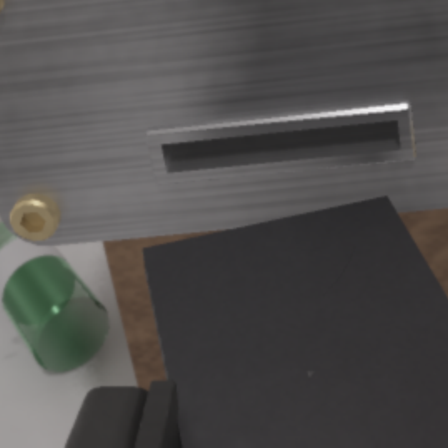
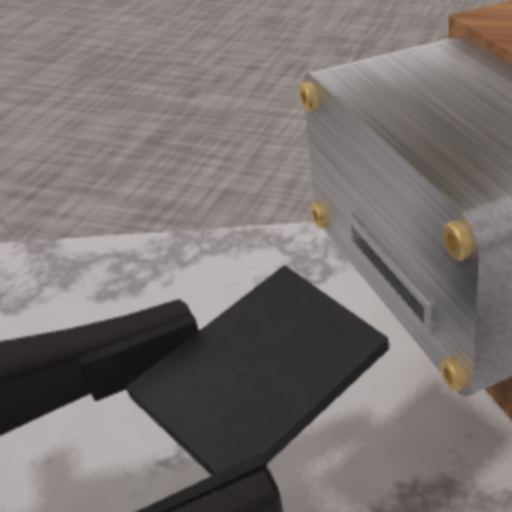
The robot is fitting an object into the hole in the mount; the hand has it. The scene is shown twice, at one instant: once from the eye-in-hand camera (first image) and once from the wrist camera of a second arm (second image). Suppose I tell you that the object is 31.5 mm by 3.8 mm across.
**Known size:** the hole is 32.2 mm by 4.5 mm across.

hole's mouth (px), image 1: [280, 147]
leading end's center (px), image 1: [269, 231]
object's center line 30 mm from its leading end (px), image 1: [346, 427]
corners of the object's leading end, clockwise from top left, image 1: [141, 247], [386, 194], [386, 217], [144, 271]
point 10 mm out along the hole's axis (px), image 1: [275, 187]
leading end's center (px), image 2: [335, 304]
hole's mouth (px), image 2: [385, 271]
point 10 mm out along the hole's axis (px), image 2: [343, 287]
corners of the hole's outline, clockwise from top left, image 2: [351, 224], [423, 307], [423, 324], [352, 240]
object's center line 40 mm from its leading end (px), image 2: [183, 433]
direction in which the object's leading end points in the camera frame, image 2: [0.65, -0.54, 0.53]
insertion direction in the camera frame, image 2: [0.86, -0.30, 0.42]
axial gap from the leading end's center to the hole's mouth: 11.5 mm
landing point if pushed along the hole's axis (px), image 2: [382, 286]
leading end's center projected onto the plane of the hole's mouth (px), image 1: [275, 182]
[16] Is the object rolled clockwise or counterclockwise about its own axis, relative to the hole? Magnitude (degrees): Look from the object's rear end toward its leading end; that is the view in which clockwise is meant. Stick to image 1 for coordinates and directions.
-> clockwise, 6 degrees
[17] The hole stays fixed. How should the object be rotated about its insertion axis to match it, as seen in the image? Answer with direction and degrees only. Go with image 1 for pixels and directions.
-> counterclockwise 6 degrees
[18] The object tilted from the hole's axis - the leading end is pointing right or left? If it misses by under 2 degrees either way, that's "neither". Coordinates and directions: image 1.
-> left
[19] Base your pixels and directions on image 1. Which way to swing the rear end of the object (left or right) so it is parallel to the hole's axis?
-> left
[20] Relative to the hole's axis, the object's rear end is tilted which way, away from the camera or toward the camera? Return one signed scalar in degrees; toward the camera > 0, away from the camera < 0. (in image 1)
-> -3
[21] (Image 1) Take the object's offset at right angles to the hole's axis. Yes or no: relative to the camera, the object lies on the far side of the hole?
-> Yes
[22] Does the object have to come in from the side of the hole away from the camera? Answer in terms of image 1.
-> Yes
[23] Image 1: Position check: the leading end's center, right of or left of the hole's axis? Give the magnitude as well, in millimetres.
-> left, 0.1 mm
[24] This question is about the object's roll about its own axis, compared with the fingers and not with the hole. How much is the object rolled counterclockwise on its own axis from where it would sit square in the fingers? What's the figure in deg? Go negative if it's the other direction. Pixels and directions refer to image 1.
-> -1
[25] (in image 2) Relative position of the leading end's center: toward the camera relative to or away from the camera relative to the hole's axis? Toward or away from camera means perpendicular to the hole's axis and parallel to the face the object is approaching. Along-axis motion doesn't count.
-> away
